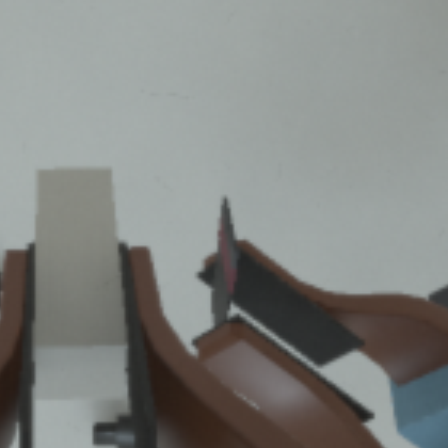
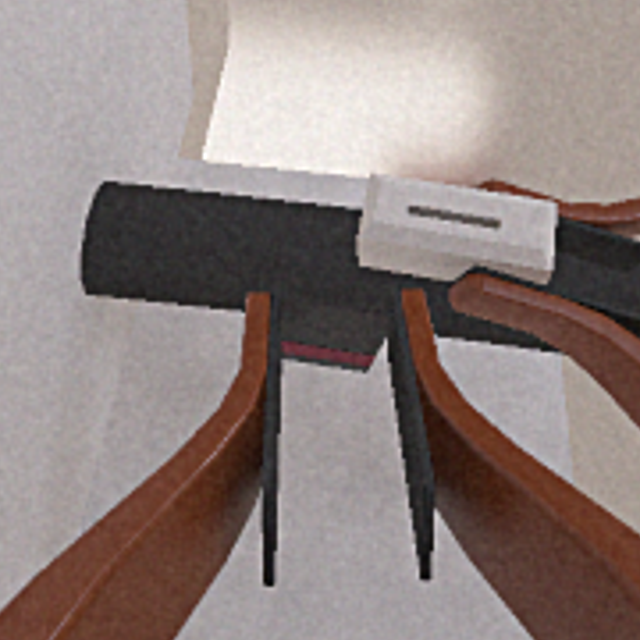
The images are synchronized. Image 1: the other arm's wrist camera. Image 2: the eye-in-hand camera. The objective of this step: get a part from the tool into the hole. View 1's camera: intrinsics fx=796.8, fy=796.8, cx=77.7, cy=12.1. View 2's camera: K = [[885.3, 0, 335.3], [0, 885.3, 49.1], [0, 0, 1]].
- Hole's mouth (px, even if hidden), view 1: x=79, y=303
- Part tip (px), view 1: x=230, y=222
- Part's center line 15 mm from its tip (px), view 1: x=222, y=281
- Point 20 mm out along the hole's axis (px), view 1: x=77, y=369
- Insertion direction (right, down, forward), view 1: [0.02, -0.82, -0.57]
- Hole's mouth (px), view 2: x=452, y=216
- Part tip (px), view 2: x=319, y=362
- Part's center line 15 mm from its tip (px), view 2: x=329, y=336
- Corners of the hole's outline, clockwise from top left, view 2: x=407, y=204, x=500, y=219, x=499, y=228, x=406, y=213
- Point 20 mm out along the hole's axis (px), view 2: x=462, y=164
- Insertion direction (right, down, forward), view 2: [0.03, 0.57, 0.82]
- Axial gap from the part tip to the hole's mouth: 1.3 mm
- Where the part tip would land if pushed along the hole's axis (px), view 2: x=319, y=364
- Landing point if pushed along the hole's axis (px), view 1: x=231, y=218
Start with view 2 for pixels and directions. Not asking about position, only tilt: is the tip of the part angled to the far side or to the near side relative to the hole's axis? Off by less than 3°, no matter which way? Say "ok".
ok
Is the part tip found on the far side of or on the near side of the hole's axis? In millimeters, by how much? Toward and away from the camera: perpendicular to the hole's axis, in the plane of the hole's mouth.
27.7 mm to the near side
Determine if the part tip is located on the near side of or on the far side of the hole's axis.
Near side
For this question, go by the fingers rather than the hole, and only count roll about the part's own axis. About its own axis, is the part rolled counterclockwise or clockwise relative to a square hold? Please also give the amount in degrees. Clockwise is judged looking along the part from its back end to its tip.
9° clockwise
